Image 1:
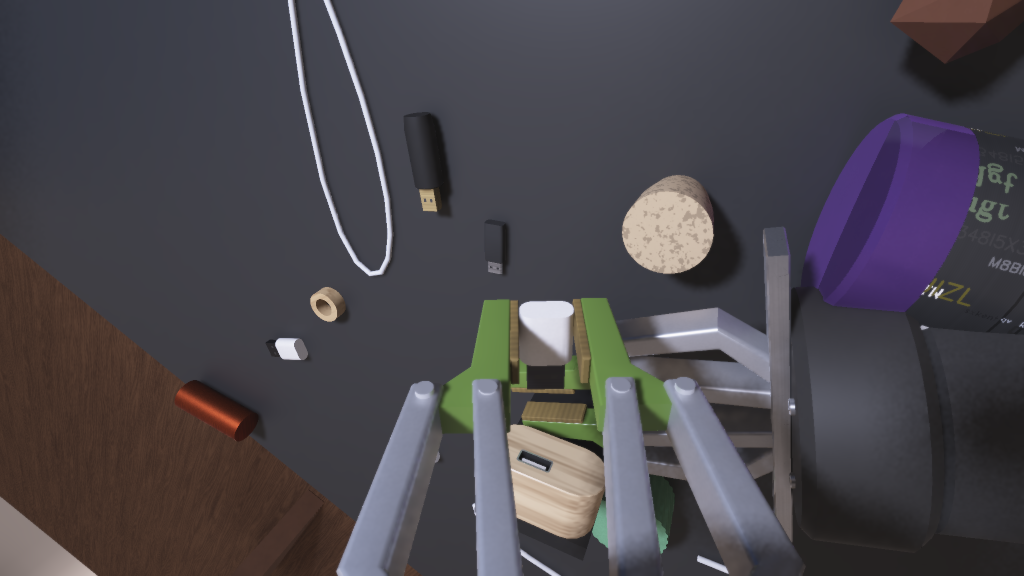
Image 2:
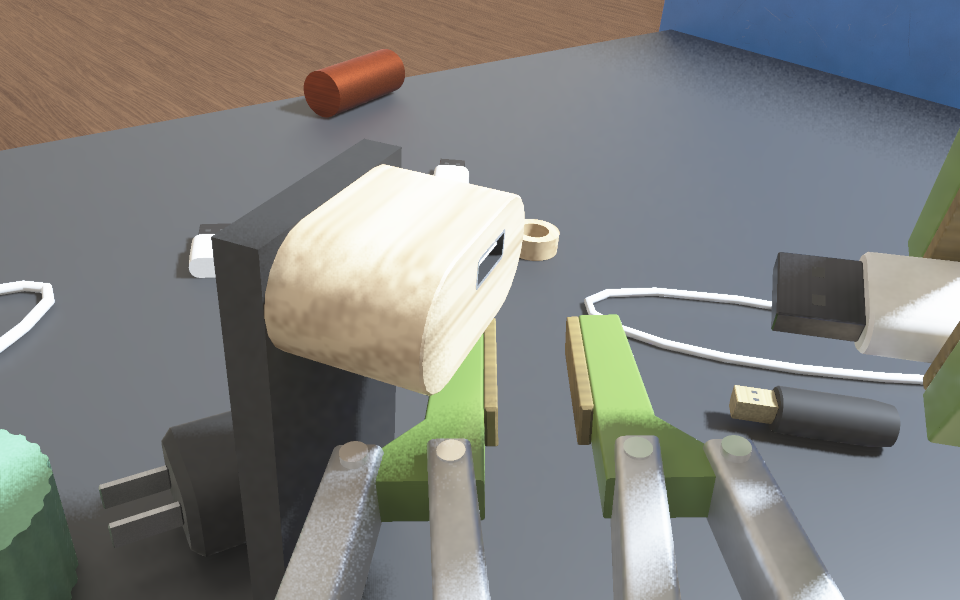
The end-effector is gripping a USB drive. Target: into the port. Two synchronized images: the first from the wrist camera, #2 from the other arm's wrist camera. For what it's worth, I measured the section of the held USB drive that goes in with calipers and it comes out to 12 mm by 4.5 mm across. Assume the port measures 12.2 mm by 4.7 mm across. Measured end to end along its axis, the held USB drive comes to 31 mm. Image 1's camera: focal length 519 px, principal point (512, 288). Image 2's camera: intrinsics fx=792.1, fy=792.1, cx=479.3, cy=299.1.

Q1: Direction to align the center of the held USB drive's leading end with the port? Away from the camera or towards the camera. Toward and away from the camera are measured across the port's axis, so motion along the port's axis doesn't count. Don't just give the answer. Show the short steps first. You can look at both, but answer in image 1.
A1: Image 1: tip at (545, 384), port at (534, 460)
Image 2: tip at (774, 290), port at (490, 258)
Let g be the gap along the axis, d the offset away from image 1's camera, and s the offset to the right in image 1
s ≈ -1.5 mm
In image 1 it looks 23.7 mm out along the axis: 0.64 g + 0.77 d = 23.7
In image 2 it looks 42.3 mm out along the axis: 0.96 g + 0.18 d - 0.2 s = 42.3
Solving: g = 45.0 mm, d = -6.6 mm
Answer: away
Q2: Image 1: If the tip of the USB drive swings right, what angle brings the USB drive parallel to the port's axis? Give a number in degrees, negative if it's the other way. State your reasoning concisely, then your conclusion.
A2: Tip at (545, 384)
30 mm back along its center line: (546, 310)
If it were straight, that would be at (559, 309)
The difference has a component of 12.4 px left
At about 3.41 px/mm, that's 12.4 / 3.41 = 3.6 mm
Its rear end leans asin(3.6 / 30) = 7° that way, so its tip points right
Answer: -7
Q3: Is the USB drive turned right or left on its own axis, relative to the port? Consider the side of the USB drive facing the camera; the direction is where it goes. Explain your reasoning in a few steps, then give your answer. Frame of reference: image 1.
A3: Across its tip, its midline runs from (526, 385) to (563, 384)
Matched to the port, that would run from (528, 380) to (562, 389)
So it's rolled about 22° right
Answer: right
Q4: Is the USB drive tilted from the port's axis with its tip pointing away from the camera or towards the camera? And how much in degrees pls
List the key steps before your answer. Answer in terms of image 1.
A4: Tip at (545, 384)
30 mm back along its center line: (546, 310)
If it were straight, that would be at (559, 309)
The difference has a component of 2.9 px towards the camera
At about 1.91 px/mm, that's 2.9 / 1.91 = 1.5 mm
Its rear end leans asin(1.5 / 30) = 3° that way, so its tip points away from the camera
Answer: away, 3°
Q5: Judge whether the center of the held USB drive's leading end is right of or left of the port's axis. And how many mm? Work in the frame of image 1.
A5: left, 1.5 mm
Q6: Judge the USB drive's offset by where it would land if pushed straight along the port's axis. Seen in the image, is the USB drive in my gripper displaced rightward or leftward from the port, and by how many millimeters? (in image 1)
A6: Leftward, 1.5 mm
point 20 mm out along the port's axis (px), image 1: (542, 424)
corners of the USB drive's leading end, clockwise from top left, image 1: (526, 380), (563, 379), (564, 389), (526, 390)
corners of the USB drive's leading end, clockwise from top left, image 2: (778, 250), (776, 313), (770, 331), (772, 269)
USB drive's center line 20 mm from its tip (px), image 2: (920, 308)
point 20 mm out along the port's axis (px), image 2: (606, 287)
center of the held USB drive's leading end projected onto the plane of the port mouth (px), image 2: (494, 223)
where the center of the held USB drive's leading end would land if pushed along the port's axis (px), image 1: (528, 473)
